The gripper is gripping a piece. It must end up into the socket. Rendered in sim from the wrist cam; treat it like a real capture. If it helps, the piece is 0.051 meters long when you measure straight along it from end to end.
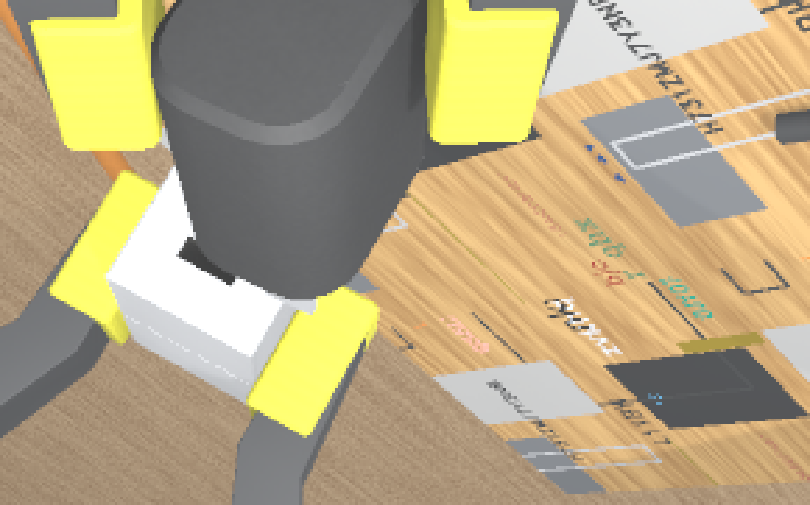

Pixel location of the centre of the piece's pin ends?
[317, 258]

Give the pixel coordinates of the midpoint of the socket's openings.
[235, 217]

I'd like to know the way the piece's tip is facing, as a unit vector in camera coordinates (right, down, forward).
[0.09, 0.46, 0.88]

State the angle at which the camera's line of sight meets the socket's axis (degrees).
18°

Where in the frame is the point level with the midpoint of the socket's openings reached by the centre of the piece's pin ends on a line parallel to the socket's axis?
[317, 261]

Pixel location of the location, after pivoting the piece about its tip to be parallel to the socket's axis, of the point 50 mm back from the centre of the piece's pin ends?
[324, 97]

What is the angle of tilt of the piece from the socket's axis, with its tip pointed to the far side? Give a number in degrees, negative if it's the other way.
-10

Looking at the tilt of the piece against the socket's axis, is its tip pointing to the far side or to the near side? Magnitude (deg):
Near side, 10°

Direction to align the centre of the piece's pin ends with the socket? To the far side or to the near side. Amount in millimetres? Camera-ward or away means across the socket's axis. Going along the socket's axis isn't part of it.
Far side, 6.1 mm

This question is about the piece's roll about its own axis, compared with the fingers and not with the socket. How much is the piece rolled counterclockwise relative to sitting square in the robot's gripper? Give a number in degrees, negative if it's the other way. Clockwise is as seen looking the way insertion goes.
-30

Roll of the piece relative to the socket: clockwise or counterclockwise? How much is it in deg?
Counterclockwise, 1°

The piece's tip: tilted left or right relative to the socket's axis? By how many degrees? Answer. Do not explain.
Right, 3°

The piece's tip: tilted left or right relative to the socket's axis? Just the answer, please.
Right
